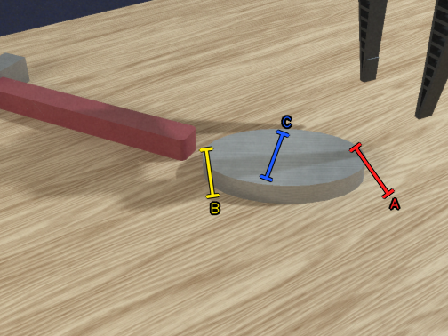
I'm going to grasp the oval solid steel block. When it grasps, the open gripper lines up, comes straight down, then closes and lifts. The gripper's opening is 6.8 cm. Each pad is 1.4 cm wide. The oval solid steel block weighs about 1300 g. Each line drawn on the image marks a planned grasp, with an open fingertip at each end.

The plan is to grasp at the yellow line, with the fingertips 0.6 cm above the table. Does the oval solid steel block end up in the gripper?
No.
